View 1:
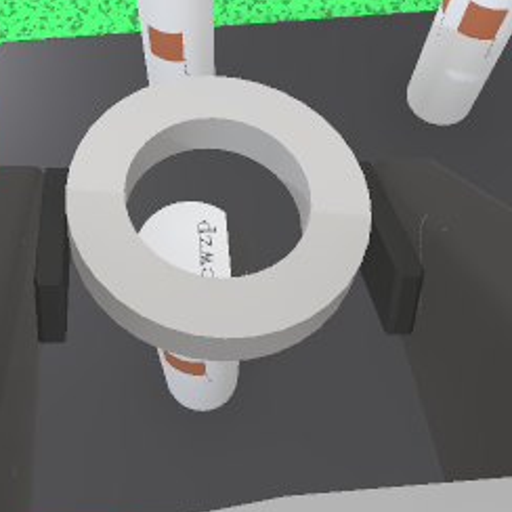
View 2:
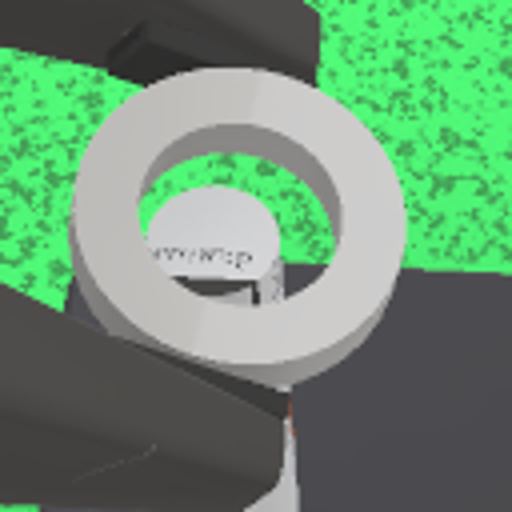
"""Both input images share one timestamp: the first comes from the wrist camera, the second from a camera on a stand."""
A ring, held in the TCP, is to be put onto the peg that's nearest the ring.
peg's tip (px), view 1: (190, 255)
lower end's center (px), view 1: (212, 221)
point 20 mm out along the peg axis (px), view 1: (182, 173)
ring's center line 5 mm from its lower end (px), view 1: (217, 193)
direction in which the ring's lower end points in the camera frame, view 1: [0.00, 0.64, 0.77]
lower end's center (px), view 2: (233, 243)
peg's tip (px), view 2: (212, 240)
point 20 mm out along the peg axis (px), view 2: (199, 98)
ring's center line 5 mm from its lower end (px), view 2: (240, 214)
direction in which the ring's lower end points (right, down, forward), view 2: [-0.18, 0.39, 0.90]
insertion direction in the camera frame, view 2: [-0.02, 0.50, 0.87]
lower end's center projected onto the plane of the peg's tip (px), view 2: (235, 265)
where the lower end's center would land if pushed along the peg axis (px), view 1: (212, 232)

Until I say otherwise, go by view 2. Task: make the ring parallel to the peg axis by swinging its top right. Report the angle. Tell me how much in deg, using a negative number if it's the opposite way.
-8.7

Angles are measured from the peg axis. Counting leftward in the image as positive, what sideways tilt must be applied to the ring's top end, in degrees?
8.7°

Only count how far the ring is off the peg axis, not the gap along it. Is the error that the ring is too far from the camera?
No

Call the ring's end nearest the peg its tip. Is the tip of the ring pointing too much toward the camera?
No

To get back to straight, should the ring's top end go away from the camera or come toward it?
Away

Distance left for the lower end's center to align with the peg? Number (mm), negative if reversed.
+2
